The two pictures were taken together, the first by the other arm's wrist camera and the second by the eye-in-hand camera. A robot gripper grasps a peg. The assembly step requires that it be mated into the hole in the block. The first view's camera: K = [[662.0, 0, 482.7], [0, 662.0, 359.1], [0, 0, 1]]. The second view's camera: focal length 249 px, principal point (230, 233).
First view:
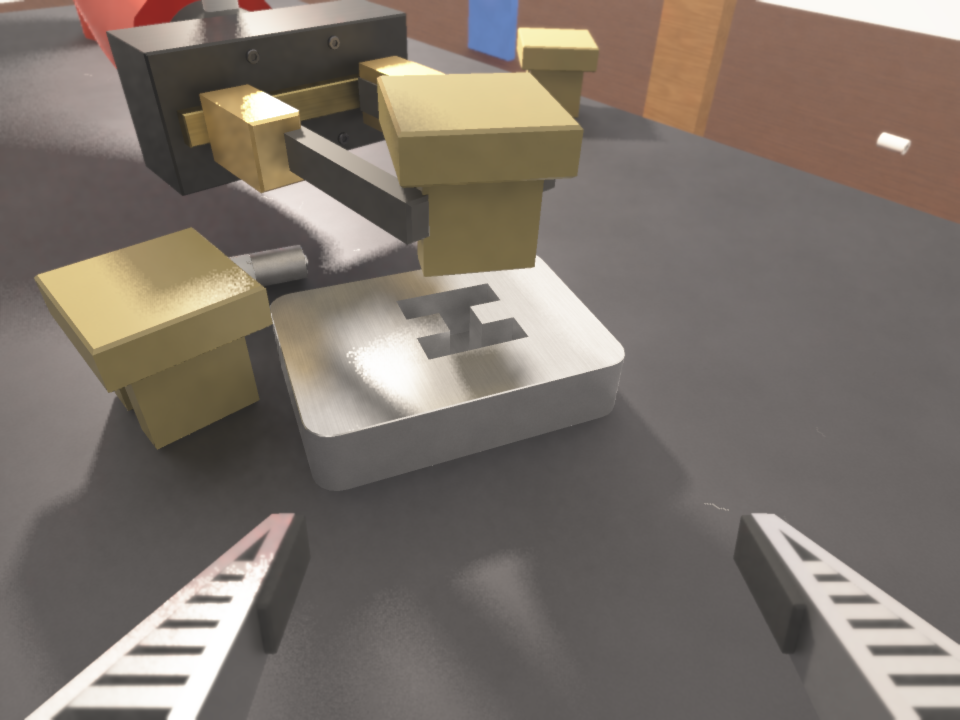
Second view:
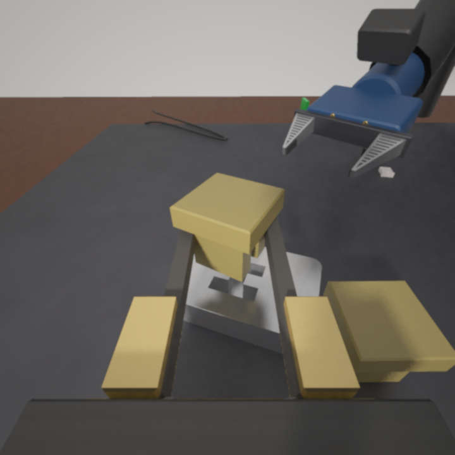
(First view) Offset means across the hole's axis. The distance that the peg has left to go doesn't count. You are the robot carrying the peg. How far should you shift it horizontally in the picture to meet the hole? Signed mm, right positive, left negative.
-2.1 mm
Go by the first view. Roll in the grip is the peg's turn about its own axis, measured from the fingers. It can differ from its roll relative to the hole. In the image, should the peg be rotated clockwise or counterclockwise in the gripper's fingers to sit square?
counterclockwise
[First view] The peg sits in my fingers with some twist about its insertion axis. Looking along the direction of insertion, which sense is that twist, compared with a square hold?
Clockwise
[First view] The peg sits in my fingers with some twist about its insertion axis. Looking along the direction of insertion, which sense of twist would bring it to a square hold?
Counterclockwise
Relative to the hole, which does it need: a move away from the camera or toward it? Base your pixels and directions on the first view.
toward
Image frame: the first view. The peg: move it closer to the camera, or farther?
Closer
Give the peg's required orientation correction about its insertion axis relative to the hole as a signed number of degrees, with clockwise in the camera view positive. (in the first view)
-10°
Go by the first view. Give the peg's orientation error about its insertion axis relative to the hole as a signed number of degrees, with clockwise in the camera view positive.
10°
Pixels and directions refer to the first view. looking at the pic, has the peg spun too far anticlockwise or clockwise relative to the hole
clockwise
